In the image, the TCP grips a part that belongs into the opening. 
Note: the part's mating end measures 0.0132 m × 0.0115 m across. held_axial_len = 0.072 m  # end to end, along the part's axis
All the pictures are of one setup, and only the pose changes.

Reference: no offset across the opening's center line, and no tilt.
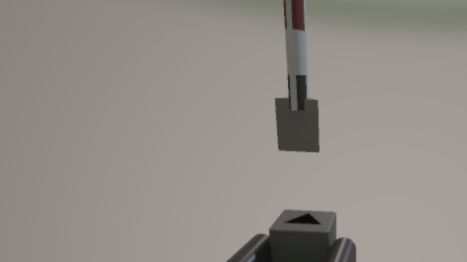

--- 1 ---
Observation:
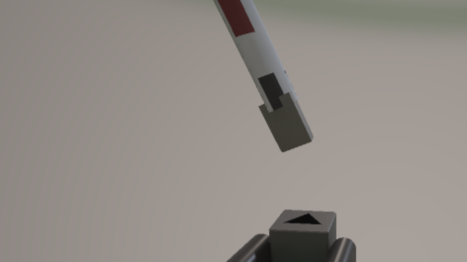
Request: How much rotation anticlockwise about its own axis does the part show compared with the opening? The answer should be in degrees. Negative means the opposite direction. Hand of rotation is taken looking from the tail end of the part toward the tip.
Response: -22
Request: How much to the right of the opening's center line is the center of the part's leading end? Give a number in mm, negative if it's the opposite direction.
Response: 0.5
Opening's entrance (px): (304, 220)
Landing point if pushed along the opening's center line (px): (305, 217)

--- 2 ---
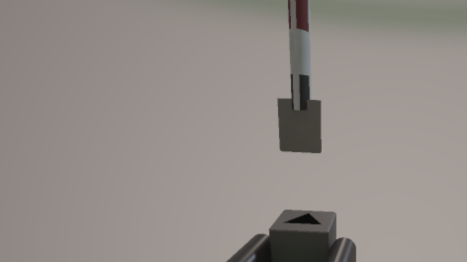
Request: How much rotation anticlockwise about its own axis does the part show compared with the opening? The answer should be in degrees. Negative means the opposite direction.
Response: 0
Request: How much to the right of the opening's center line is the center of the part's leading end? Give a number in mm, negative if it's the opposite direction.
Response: 0.6
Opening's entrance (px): (304, 220)
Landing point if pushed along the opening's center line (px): (306, 221)

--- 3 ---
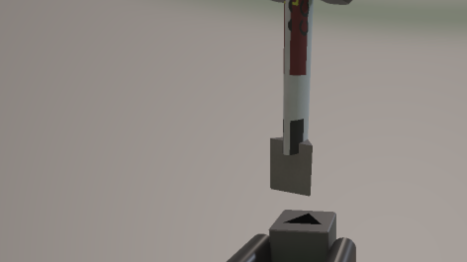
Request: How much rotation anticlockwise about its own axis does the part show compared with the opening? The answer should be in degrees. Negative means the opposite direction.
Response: -9
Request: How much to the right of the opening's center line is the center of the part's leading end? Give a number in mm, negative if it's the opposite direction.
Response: -2.7
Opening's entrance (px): (304, 220)
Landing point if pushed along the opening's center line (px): (296, 228)

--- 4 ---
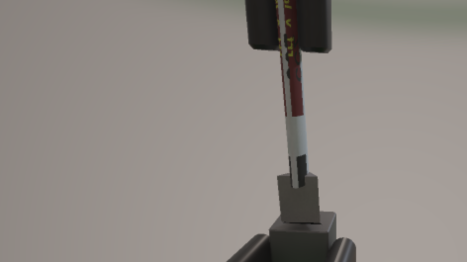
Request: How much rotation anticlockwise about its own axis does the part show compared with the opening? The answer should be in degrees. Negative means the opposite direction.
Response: 0
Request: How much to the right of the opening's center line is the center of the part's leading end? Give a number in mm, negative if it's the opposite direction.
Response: -0.5
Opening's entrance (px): (304, 220)
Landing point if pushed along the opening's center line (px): (303, 222)

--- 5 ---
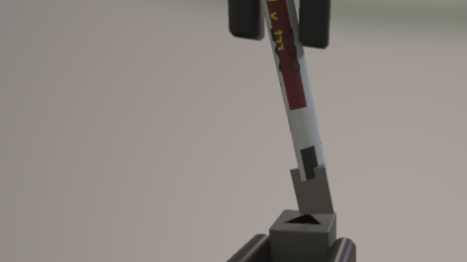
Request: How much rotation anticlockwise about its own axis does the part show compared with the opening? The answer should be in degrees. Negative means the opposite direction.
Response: -17
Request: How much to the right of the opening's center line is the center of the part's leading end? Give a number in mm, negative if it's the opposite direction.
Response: 6.1
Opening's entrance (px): (304, 220)
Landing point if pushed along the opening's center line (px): (322, 221)
